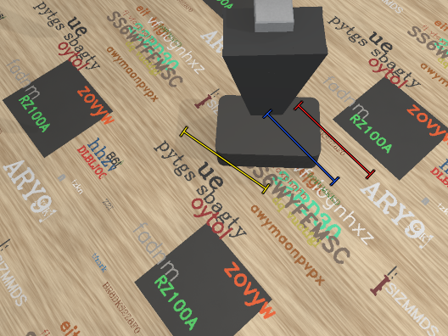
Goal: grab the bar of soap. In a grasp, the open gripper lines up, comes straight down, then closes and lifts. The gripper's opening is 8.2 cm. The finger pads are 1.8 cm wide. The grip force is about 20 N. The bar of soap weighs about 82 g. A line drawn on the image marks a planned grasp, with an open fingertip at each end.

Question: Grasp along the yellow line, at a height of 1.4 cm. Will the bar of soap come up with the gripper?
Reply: No
